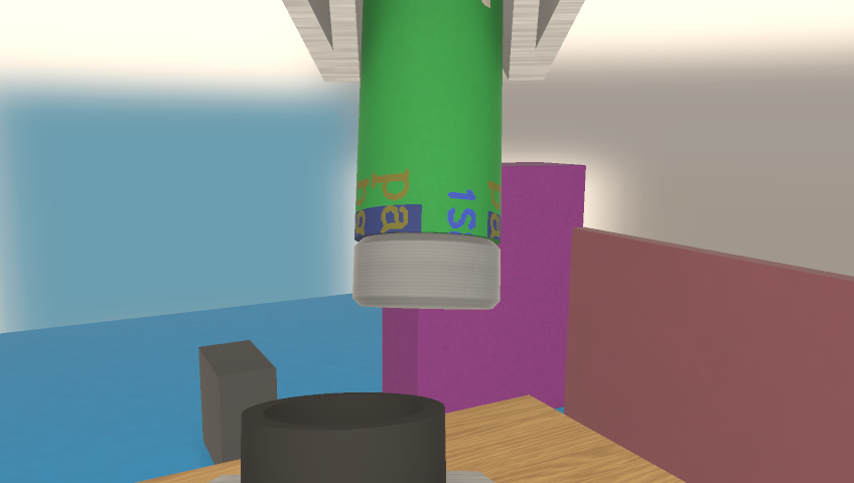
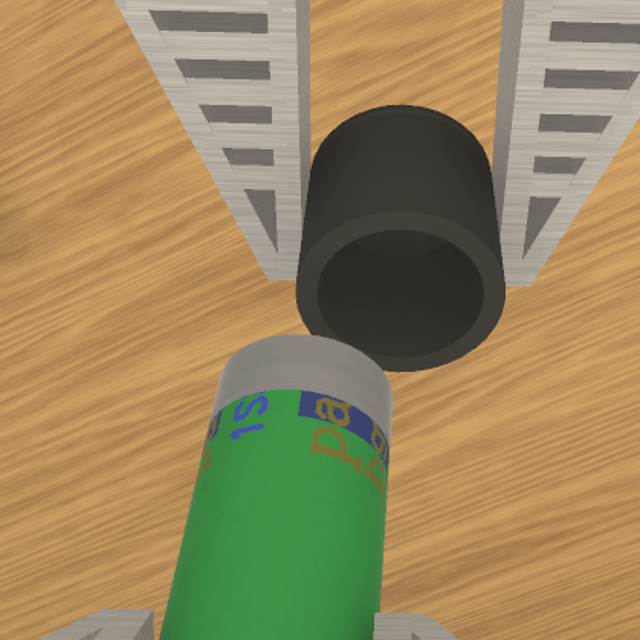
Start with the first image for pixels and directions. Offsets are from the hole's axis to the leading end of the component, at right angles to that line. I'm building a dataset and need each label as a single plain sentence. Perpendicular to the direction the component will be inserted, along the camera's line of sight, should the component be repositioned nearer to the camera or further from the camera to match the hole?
It should be repositioned nearer to the camera.

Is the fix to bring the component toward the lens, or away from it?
Toward the lens, 2.6 mm.

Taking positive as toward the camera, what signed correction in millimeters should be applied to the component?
+2.6 mm

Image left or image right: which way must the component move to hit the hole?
Image left

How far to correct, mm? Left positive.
10.3 mm

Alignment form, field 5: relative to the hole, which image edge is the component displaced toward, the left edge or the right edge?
Right edge

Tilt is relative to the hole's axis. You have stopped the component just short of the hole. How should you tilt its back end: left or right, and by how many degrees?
Left, 2°

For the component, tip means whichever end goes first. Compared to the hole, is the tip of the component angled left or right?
Left.

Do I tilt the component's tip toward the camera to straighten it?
No.
